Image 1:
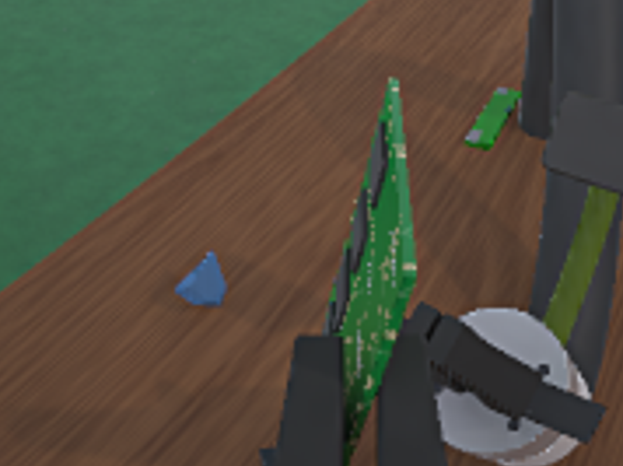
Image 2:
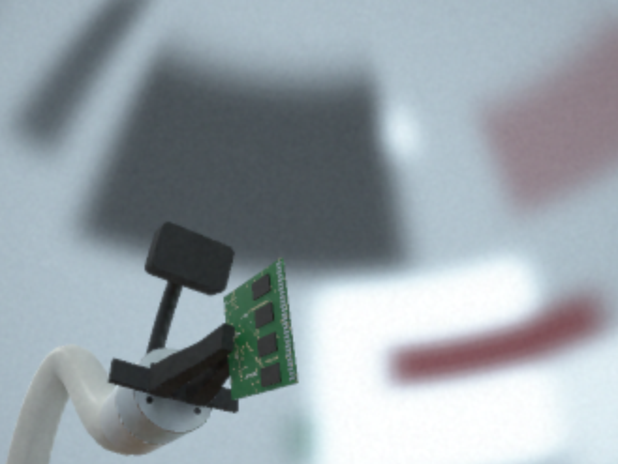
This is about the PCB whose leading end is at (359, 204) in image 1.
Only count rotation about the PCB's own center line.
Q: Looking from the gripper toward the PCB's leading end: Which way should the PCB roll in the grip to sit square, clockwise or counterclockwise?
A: Counterclockwise
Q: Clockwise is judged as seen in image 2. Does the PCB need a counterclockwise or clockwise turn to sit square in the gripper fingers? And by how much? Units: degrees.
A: 13° clockwise
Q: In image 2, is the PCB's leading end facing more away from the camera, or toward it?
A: Toward
